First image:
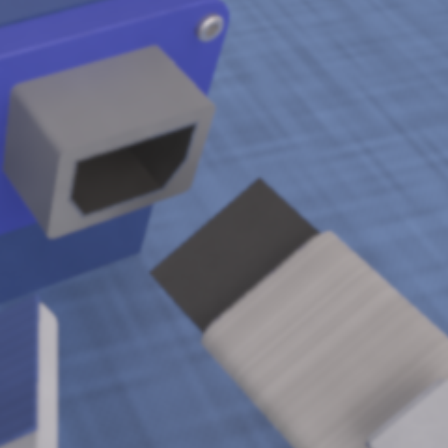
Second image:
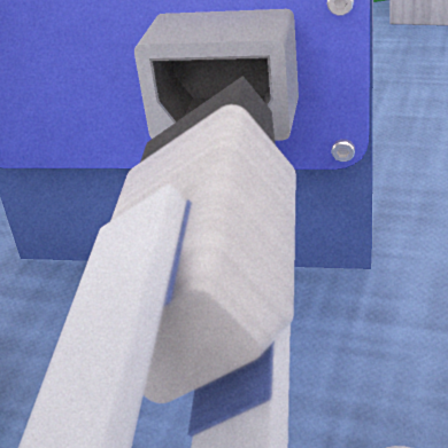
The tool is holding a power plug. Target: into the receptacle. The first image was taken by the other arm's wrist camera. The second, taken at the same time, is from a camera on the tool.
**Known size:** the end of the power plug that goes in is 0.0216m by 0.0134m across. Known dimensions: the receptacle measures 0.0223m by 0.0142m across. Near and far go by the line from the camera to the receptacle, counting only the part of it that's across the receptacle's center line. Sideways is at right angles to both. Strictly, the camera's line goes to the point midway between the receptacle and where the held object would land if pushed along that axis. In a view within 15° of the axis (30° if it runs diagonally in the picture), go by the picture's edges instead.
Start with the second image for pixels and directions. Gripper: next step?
Tilt the power plug's rear end 5° left and 2° away from the camera, pivoting on its leading end. Roll it 32° clockwise, as seen from its rear end. Shift the power plug 3.8 mm left and 1.6 mm away from the camera. Then guide it straight in.
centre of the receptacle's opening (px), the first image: x=130, y=172
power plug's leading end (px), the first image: x=212, y=239
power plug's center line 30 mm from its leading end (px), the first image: x=359, y=388
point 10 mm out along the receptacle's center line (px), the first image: x=164, y=214
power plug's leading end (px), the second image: x=217, y=137
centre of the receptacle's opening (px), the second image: x=213, y=93
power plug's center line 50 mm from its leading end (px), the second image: x=180, y=337
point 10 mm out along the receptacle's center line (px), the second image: x=202, y=117
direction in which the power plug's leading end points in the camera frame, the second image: [0.08, -0.58, 0.81]
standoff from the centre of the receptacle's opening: 17.2 mm
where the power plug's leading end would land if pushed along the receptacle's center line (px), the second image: x=234, y=94
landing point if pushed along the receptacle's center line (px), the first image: x=151, y=166
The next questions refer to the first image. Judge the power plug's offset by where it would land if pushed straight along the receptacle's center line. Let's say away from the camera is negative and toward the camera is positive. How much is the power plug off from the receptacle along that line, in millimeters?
-2.6 mm
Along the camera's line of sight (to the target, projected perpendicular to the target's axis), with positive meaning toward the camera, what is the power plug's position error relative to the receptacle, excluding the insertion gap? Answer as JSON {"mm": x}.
{"mm": -2.6}
